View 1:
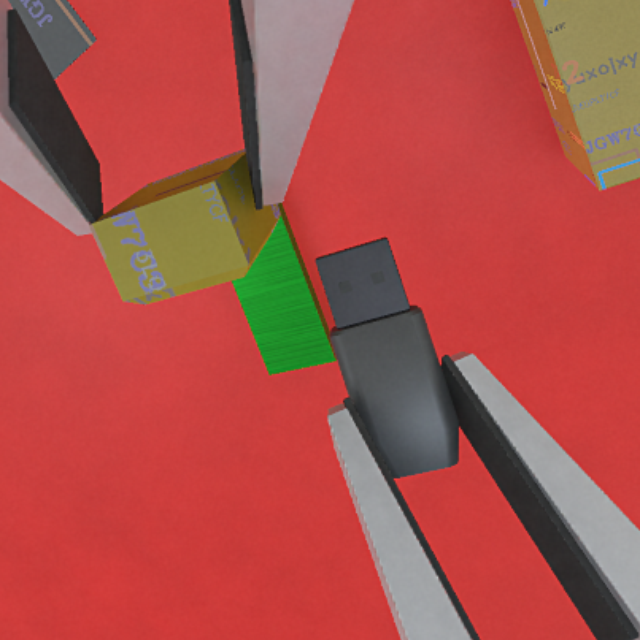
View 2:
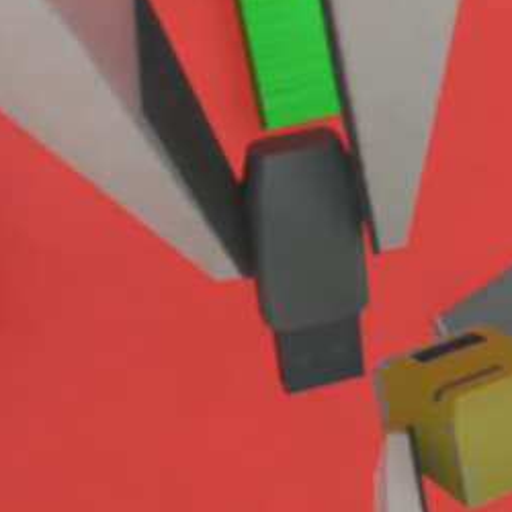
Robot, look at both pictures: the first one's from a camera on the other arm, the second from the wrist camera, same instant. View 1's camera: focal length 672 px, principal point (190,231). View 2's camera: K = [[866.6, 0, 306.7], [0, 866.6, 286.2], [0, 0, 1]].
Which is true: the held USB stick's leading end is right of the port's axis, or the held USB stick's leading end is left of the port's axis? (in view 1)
right
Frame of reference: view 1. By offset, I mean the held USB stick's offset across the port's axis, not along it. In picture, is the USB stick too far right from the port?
Yes
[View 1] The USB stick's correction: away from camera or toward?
Away from the camera.
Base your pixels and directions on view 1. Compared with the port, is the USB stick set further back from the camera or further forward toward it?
Further forward
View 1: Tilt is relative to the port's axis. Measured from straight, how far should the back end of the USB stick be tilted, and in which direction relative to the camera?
15°, away from the camera
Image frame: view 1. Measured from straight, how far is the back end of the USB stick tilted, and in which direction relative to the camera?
15°, toward the camera
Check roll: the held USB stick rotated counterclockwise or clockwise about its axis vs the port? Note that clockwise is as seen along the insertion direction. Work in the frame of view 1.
clockwise
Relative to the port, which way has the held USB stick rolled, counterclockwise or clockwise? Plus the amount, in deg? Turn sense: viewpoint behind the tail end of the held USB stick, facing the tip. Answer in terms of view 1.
clockwise, 10 degrees
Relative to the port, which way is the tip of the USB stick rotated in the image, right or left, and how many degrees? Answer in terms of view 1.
Right, 4 degrees
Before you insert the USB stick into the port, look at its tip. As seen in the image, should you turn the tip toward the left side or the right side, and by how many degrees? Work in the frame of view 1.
The left side, 4 degrees
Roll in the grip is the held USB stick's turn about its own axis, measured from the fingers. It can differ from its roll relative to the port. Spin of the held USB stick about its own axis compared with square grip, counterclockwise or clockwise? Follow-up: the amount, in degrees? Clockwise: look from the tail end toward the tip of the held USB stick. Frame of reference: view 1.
counterclockwise, 14 degrees
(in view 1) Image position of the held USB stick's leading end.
(350,247)
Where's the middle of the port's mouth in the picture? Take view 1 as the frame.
(221,255)
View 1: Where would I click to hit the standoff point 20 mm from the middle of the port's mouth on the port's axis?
(261,351)
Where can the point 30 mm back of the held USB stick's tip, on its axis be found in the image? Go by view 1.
(408,425)
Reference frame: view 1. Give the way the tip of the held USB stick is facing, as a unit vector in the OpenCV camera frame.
[-0.30, -0.95, 0.06]
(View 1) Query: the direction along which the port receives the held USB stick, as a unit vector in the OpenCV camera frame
[-0.38, -0.91, -0.19]
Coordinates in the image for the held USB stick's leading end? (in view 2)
(322,378)
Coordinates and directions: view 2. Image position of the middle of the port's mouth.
(448,347)
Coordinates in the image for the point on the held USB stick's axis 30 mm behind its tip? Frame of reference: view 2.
(299,190)
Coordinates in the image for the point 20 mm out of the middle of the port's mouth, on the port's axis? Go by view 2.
(428,227)
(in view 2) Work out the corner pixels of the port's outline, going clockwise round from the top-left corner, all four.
(407,355), (472,332), (489,339), (422,364)
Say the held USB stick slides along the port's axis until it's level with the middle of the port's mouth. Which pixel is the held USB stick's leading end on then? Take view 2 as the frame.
(327,403)
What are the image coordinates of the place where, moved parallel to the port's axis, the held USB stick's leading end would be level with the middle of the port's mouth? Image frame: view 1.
(342,225)
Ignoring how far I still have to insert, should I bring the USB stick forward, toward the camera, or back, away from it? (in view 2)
I should bring it back.
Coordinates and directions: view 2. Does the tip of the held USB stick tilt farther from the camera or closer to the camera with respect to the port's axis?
farther
